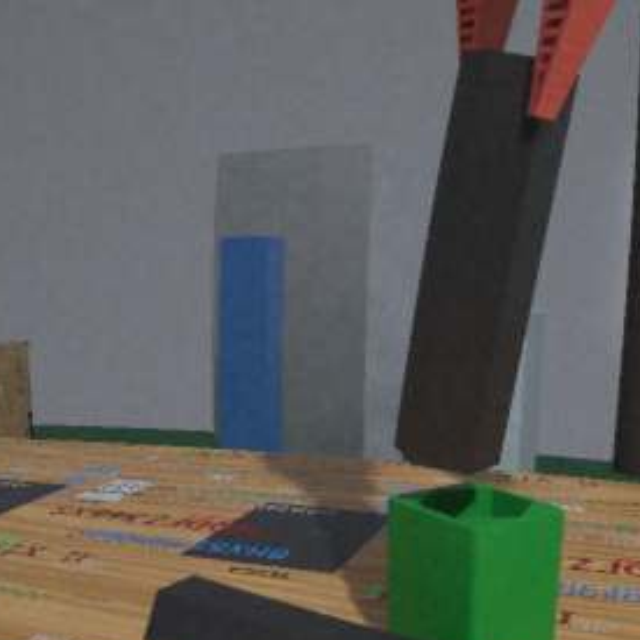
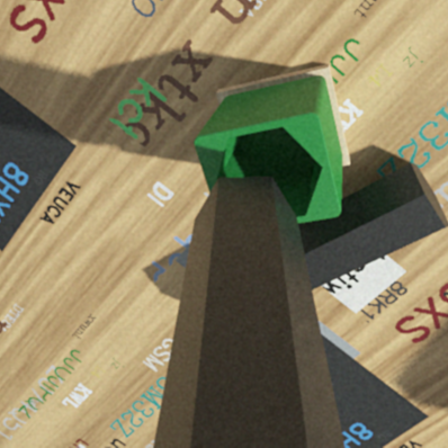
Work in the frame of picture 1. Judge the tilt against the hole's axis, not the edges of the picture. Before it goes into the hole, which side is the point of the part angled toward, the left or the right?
It's angled toward the left.
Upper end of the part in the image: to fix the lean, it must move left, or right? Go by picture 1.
left
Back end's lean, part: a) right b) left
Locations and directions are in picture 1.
a
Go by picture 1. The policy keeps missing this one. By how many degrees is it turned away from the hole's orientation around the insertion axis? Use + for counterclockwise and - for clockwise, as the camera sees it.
-15°
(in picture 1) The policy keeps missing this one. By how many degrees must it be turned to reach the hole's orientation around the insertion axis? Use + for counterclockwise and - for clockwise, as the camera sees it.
15°
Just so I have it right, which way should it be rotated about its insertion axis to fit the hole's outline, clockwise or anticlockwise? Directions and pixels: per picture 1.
Anticlockwise
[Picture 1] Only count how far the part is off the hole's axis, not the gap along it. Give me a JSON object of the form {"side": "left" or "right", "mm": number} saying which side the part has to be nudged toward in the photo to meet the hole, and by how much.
{"side": "right", "mm": 9.2}
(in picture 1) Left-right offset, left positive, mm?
9.2 mm
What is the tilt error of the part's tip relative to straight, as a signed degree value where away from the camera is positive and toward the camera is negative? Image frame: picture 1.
+8°
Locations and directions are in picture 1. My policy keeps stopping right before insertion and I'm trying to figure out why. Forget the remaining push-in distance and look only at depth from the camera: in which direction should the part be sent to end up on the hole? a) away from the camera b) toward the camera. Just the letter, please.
b
